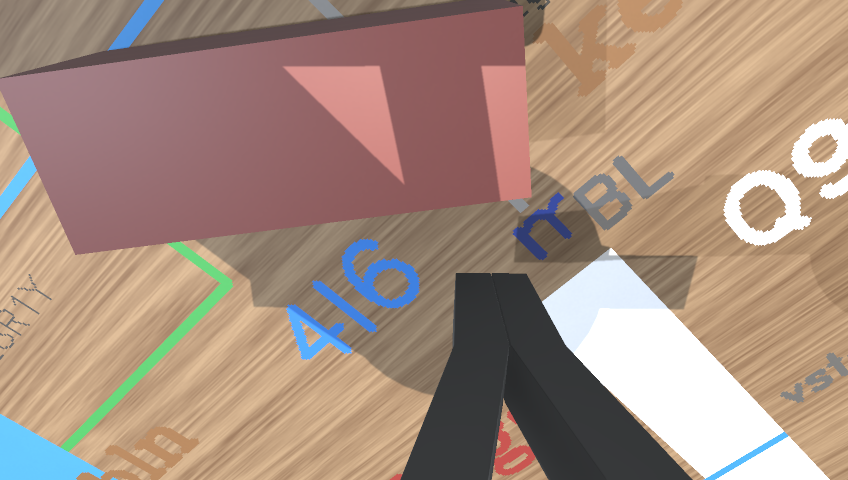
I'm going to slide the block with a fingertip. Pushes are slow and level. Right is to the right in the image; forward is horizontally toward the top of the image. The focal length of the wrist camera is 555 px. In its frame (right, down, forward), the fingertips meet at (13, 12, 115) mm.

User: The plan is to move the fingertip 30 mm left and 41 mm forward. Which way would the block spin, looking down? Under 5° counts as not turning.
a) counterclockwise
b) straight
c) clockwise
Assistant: a

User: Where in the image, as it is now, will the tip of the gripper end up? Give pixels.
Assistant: (326, 101)
